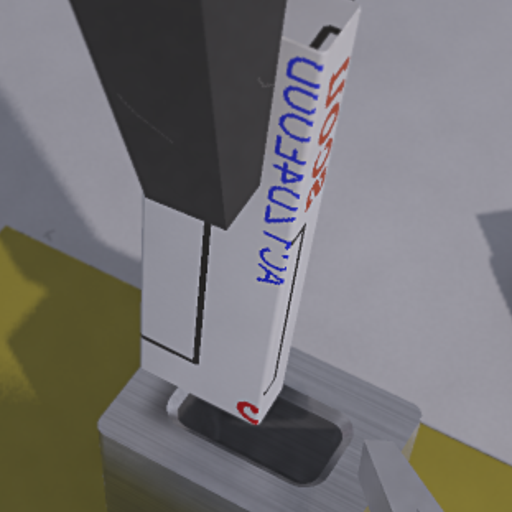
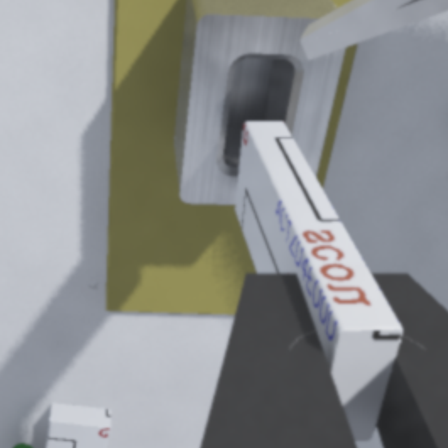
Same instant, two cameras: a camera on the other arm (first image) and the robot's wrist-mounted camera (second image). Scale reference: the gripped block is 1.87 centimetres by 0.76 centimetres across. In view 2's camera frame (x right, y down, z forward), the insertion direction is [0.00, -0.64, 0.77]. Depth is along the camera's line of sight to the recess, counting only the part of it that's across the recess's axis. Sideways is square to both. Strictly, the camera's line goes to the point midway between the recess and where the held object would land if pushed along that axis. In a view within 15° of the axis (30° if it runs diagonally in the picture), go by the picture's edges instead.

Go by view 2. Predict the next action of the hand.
Swing the gripped block's rear end 3 degrees to the left and 3 degrees further from the camera, pivoting on its tip. Twist it 2 degrees clockwise, as seen from its rear end. Shift the gripped block 2.6 mm to the right and 7.3 mm nearer to the camera. Then push it straight in.

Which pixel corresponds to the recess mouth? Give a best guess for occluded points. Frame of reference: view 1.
(259, 419)

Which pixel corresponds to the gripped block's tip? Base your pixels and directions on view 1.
(210, 376)

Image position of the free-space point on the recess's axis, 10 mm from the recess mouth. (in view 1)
(263, 376)

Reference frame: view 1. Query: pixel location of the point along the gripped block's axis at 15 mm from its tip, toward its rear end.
(217, 313)

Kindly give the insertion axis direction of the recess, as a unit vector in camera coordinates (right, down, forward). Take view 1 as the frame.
[0.03, 0.54, 0.84]

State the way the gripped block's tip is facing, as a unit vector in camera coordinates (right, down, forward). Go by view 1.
[-0.01, 0.48, 0.88]

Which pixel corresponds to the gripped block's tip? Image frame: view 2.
(258, 167)

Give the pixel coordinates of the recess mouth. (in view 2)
(258, 119)

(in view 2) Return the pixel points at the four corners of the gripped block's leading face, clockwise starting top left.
(243, 121), (284, 121), (272, 210), (234, 211)

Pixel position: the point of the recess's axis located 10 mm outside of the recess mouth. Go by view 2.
(266, 142)

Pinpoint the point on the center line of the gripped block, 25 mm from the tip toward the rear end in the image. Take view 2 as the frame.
(286, 231)

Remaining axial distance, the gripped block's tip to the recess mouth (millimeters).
5.1 mm

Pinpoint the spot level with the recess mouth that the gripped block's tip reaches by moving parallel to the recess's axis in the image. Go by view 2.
(255, 155)

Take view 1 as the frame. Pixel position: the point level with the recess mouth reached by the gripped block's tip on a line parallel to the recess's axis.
(210, 398)
